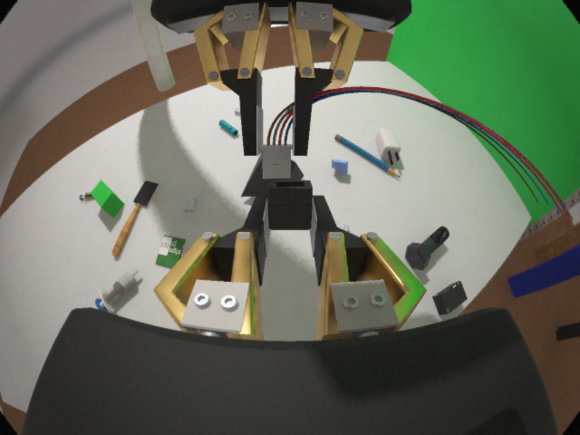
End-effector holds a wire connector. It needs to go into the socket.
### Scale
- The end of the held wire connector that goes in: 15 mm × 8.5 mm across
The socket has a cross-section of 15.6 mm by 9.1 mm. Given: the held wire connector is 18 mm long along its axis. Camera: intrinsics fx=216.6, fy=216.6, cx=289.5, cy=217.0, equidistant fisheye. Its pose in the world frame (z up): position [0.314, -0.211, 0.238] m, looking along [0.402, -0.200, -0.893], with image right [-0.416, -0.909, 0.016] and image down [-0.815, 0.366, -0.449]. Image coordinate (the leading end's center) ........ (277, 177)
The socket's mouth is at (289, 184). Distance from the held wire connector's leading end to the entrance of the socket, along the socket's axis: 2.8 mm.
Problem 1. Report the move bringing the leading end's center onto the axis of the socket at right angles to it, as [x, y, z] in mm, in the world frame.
[-5.9, -4.9, 2.8]

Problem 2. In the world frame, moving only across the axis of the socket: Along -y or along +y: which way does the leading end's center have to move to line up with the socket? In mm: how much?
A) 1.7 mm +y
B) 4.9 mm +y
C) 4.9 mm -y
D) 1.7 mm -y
C

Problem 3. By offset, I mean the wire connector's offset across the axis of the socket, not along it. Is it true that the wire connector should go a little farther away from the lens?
No

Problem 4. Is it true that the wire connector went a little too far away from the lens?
Yes
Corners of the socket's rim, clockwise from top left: (275, 181), (304, 181), (305, 186), (274, 186)
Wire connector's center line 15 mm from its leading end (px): (276, 149)
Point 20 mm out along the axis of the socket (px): (289, 146)
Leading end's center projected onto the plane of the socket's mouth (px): (277, 181)
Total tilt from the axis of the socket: 0°
